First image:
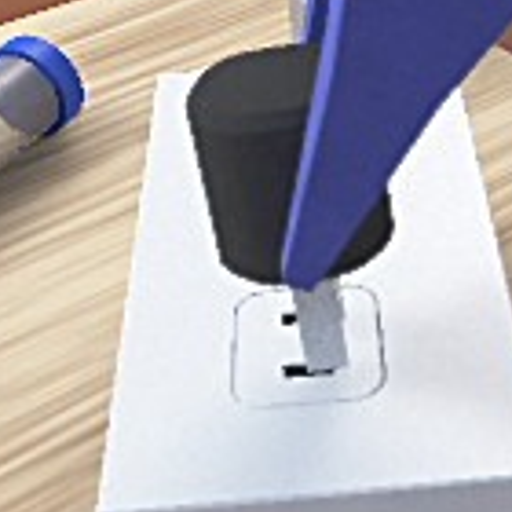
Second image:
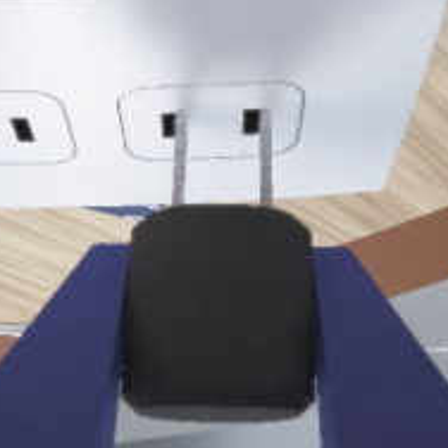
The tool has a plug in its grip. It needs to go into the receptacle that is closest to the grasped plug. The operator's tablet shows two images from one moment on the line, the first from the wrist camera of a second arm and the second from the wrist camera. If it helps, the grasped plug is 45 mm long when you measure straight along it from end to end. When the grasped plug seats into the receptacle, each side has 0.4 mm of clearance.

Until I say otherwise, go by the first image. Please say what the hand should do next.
Tilt the plug's rear end 5° to the right and 4° nearer to the camera, pivoting on its tip. Shift the plug 3.0 mm to the left and 1.9 mm further from the camera. Then slide it straight in.
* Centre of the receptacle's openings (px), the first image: (307, 342)
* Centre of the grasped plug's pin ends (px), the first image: (327, 344)
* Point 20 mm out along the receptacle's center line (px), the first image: (298, 236)
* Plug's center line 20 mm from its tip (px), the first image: (306, 233)
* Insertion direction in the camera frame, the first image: [0.01, 0.84, 0.54]
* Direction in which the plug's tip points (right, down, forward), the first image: [0.10, 0.87, 0.49]
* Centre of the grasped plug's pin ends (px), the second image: (223, 118)
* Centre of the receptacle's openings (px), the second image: (211, 124)
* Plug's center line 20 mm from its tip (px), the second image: (221, 241)
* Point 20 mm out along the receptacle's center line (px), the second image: (219, 240)
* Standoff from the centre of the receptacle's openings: 0.9 mm
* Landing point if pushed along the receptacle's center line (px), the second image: (223, 113)
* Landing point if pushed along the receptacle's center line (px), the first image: (328, 348)
